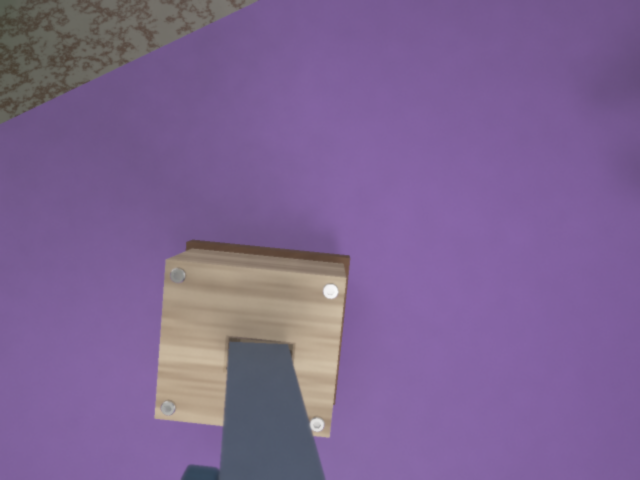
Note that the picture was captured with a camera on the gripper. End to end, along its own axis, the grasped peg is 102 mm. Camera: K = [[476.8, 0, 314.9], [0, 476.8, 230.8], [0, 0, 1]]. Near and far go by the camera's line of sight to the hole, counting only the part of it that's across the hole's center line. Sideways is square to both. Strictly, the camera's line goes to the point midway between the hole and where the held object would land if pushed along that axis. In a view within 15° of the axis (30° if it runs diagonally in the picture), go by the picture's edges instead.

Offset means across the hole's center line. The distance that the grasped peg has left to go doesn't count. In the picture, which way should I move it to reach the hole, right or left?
right

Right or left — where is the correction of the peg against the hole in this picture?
Right

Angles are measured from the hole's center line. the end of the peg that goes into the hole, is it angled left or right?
left

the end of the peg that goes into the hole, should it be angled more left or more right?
right

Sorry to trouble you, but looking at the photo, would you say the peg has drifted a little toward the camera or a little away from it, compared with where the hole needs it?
toward

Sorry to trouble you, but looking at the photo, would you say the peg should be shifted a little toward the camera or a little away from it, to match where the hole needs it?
away
